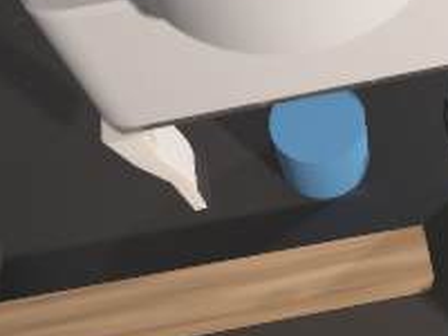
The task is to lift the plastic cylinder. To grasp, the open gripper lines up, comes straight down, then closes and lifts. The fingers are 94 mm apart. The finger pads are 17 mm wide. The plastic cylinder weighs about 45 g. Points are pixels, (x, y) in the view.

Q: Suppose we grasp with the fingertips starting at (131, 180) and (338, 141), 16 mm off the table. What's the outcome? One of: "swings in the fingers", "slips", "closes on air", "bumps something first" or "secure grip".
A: bumps something first
